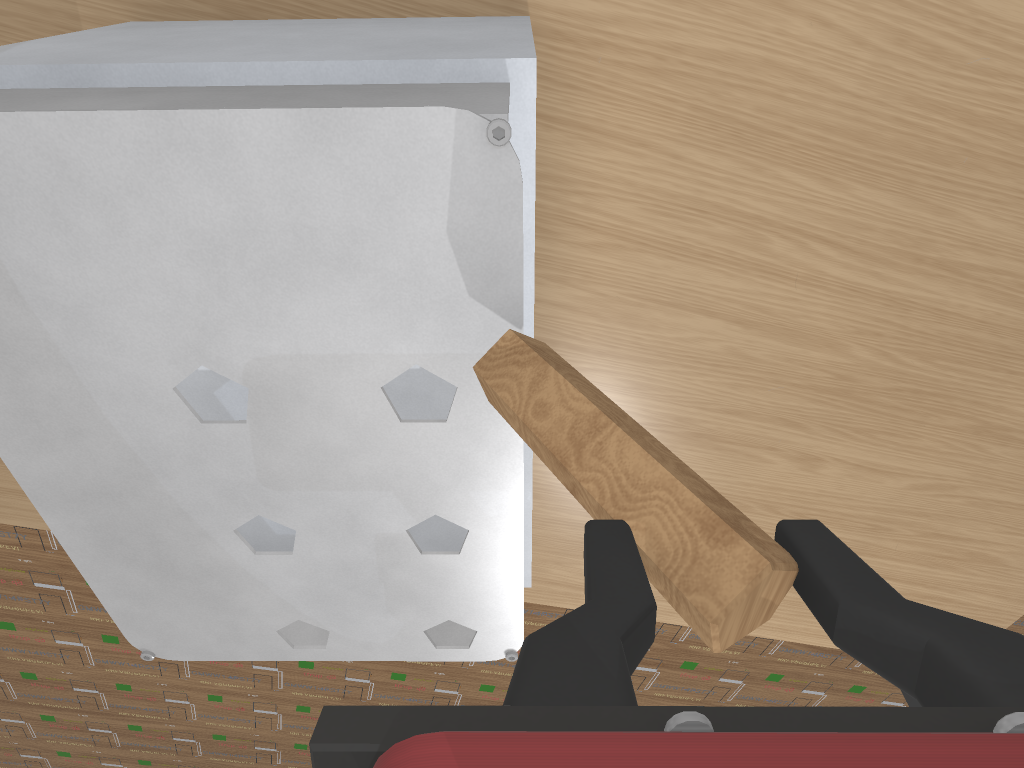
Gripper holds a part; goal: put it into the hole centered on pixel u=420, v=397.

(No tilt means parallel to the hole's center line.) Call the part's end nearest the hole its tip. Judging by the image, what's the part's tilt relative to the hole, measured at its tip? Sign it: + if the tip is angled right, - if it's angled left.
-31°
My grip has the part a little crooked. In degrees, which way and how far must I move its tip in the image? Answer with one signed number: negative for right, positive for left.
-31°
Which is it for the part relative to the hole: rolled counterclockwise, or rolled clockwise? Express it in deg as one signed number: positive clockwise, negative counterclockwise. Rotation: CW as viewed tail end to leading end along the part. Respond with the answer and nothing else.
0
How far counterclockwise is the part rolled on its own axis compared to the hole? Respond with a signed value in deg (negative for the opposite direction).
0
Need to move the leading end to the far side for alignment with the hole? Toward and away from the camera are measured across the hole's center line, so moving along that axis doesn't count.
Yes
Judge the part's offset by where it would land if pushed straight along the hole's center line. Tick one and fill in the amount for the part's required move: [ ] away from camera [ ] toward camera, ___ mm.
Away from camera, 24.1 mm
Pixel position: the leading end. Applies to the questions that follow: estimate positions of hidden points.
(508, 364)
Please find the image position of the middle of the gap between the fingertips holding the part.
(701, 540)
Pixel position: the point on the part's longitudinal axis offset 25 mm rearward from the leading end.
(560, 415)
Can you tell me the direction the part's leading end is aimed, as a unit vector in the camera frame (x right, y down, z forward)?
[-0.51, -0.51, 0.69]
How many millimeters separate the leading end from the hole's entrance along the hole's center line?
11.5 mm
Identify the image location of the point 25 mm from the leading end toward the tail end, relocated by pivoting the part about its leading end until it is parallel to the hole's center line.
(506, 423)
